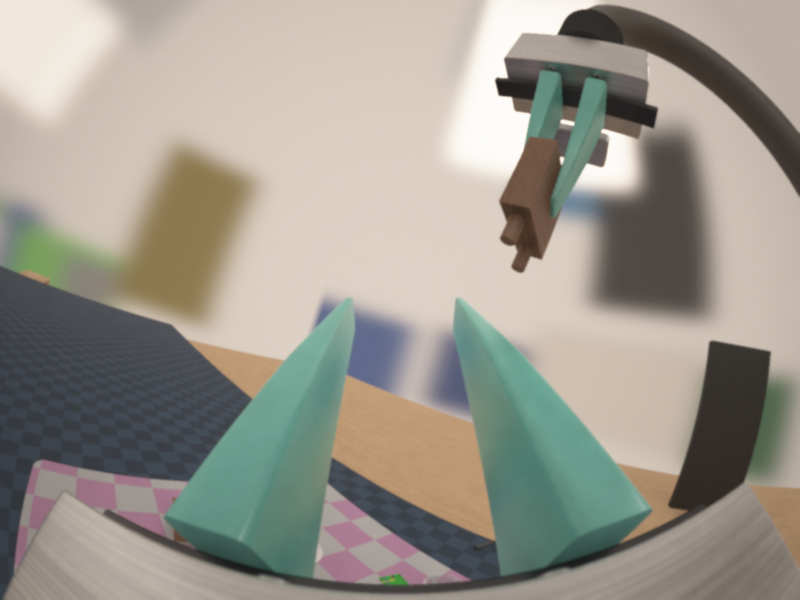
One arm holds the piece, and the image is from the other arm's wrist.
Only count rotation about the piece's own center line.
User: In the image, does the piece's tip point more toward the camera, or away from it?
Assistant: Toward

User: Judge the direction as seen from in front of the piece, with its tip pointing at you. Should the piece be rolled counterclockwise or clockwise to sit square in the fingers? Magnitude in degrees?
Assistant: Clockwise, 7°

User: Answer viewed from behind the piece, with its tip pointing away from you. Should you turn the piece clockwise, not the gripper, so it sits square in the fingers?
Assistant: No
